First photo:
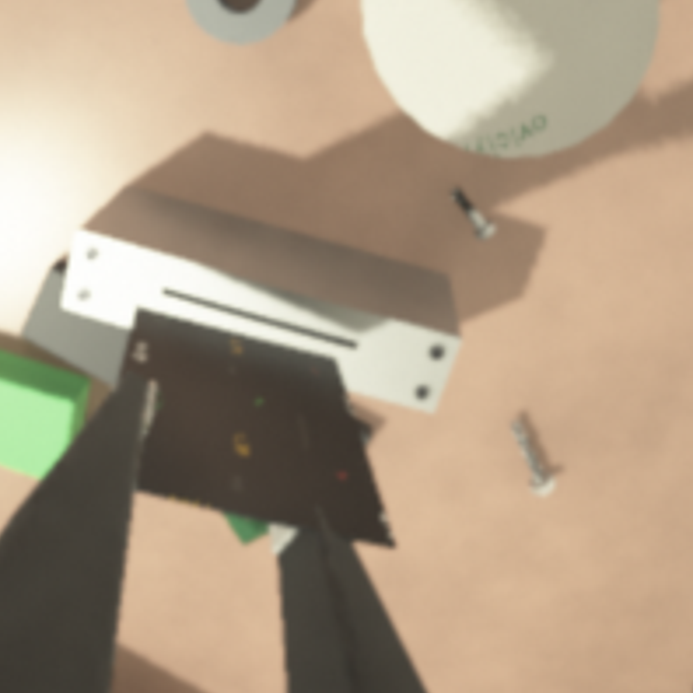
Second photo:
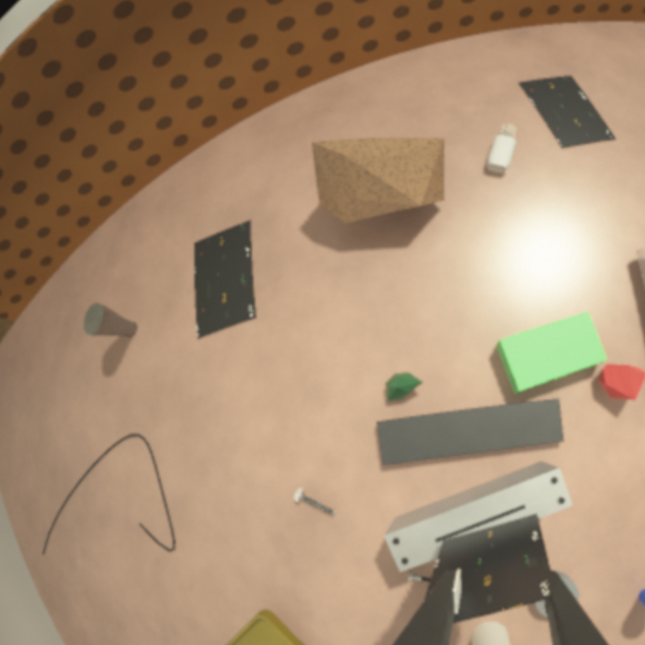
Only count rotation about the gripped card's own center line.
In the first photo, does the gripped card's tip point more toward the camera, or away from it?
away
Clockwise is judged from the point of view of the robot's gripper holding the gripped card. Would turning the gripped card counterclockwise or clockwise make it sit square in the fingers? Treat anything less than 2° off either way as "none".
clockwise
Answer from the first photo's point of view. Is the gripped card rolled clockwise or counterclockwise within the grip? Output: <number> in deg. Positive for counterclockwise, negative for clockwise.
17
